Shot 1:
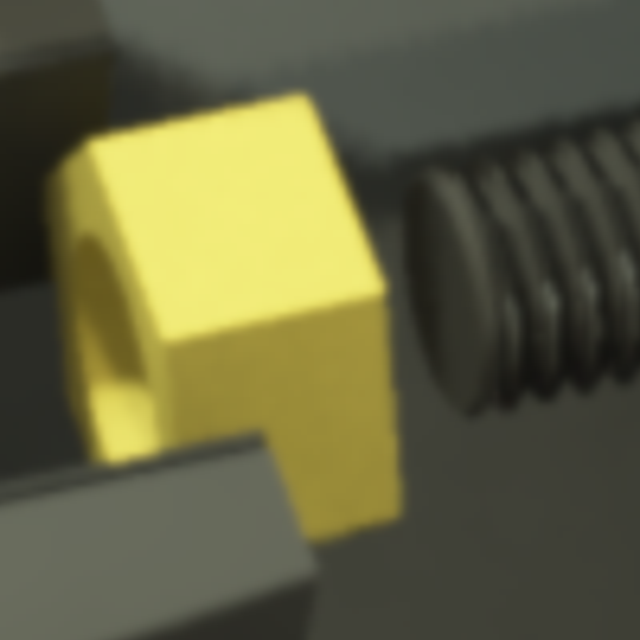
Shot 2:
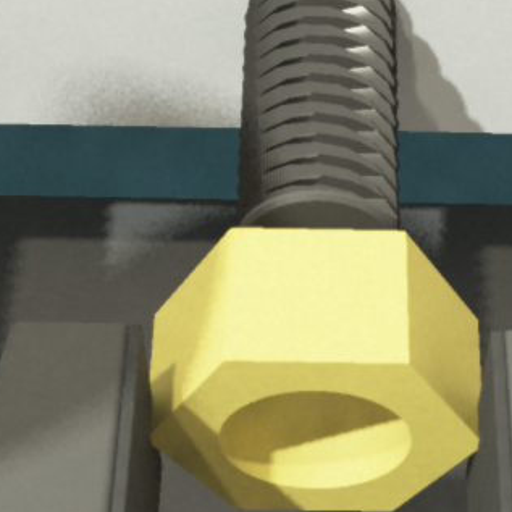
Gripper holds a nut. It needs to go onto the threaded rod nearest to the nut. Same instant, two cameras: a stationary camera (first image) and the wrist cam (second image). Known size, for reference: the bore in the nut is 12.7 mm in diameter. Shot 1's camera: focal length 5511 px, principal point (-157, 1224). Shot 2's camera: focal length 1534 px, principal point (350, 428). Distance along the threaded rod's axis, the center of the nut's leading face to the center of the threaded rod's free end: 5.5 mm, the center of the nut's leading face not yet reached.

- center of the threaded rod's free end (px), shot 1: (441, 296)
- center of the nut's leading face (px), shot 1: (326, 321)
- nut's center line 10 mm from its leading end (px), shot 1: (118, 368)
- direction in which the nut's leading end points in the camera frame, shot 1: [0.96, -0.24, 0.14]
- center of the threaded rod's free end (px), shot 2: (317, 249)
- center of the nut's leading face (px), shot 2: (316, 313)
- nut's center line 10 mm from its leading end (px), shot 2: (315, 439)
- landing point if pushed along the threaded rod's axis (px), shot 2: (317, 249)
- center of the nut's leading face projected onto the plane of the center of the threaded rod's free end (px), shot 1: (441, 296)

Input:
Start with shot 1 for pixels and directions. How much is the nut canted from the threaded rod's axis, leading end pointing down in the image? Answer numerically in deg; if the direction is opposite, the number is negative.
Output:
0

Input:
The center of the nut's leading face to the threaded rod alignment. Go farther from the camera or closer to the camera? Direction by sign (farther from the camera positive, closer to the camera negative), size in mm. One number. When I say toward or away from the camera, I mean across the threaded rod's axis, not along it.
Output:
0

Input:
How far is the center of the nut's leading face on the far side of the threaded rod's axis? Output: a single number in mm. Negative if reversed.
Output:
0
